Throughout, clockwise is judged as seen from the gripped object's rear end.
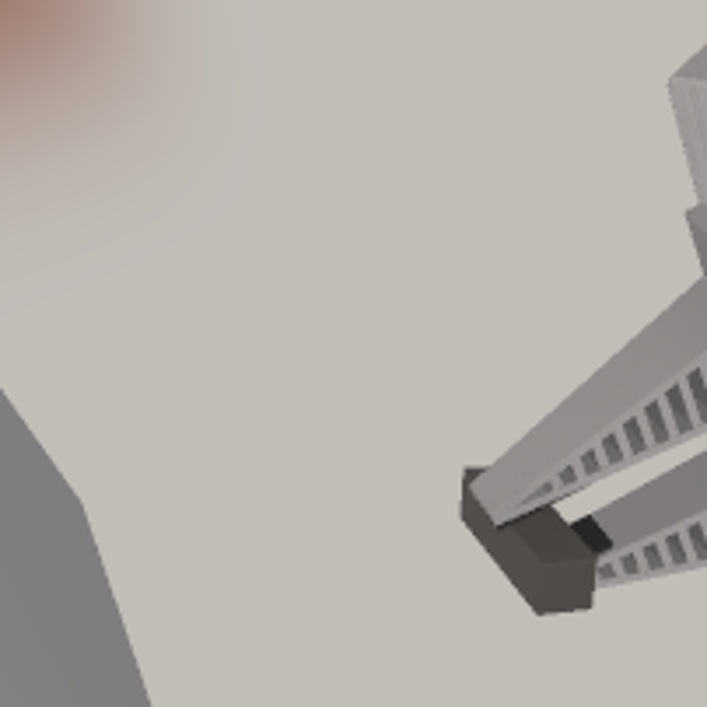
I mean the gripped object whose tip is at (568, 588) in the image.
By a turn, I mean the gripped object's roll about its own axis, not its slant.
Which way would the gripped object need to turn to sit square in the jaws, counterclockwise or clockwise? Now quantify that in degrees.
Clockwise, 25°
